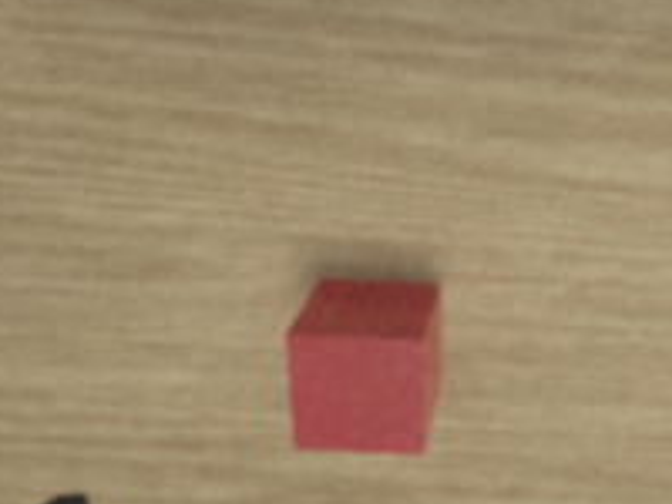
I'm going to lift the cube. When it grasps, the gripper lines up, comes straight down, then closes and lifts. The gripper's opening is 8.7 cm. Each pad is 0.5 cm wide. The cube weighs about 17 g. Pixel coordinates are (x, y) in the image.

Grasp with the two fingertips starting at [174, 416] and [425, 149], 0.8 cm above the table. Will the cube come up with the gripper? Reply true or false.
false
